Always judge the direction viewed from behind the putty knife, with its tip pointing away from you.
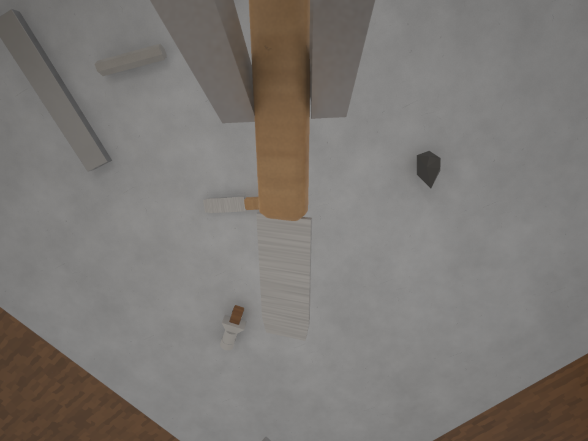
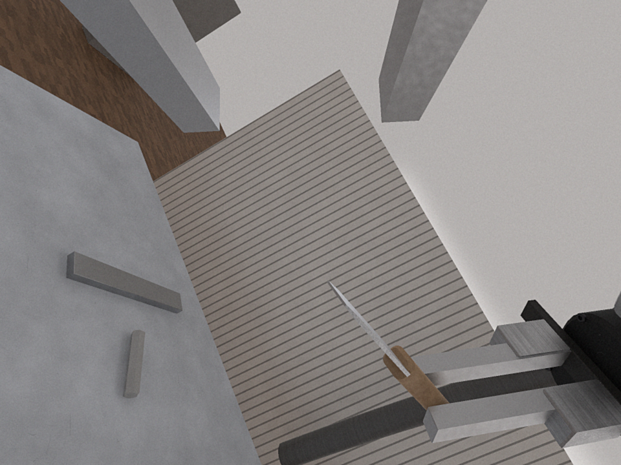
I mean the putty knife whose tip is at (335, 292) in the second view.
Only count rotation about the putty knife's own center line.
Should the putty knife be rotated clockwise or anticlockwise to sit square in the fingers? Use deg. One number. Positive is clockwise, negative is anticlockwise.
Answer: -15

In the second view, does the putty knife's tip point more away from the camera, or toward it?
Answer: Toward
